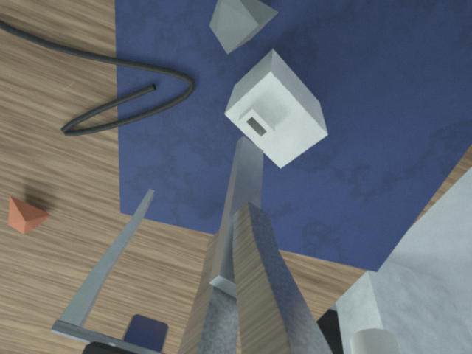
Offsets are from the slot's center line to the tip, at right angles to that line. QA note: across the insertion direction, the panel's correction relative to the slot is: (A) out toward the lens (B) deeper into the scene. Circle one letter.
B
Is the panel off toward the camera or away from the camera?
toward the camera
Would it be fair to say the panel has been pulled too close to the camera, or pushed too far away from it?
pulled
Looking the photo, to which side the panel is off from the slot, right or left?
Left
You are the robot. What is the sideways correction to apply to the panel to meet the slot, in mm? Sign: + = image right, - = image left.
+1.9 mm
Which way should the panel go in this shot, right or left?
It should go right.
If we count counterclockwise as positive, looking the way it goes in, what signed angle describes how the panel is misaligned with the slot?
7°
